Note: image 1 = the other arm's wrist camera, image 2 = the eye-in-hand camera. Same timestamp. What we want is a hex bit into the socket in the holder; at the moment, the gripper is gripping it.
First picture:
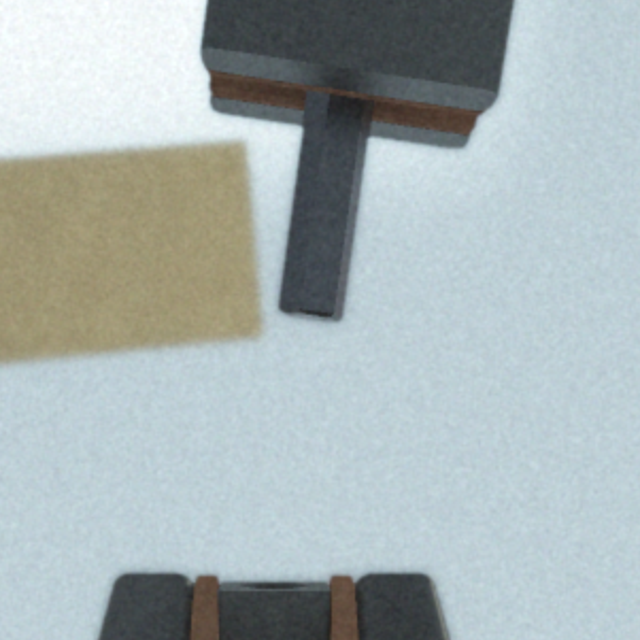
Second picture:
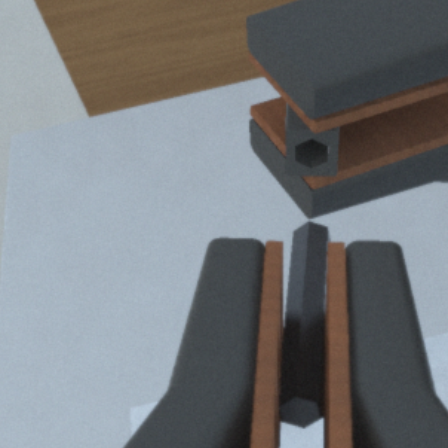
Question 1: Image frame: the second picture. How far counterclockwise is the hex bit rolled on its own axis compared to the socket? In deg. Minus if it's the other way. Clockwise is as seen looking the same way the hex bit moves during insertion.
11

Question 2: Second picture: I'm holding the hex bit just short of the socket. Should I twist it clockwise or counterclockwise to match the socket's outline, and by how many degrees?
Clockwise, 11 degrees.

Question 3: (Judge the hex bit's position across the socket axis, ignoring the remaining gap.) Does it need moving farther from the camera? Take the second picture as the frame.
Yes.

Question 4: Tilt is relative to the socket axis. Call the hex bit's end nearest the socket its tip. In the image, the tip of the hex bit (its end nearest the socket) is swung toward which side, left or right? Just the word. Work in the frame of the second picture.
right

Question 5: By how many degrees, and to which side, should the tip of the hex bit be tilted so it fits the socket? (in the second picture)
2° to the left

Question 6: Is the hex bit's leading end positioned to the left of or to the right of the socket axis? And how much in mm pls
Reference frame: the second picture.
Right, 0.3 mm

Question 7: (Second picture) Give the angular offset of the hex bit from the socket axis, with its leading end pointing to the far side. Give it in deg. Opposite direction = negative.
8

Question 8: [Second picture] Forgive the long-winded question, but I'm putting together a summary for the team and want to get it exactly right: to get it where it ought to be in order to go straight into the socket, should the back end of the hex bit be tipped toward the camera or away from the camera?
Away
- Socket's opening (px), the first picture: (274, 585)
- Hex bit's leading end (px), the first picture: (309, 318)
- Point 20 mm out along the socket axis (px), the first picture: (274, 353)
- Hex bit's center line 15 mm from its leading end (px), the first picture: (334, 141)
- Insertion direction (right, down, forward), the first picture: [0.00, 0.99, 0.10]
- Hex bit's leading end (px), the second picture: (312, 236)
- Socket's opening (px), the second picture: (311, 153)
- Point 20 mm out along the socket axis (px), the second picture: (310, 237)
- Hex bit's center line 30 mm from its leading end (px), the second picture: (302, 377)
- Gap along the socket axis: 23.0 mm
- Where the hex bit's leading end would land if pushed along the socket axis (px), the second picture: (313, 139)
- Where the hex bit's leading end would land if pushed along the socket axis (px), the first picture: (309, 585)

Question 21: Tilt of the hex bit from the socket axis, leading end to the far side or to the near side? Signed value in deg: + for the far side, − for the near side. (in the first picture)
-2
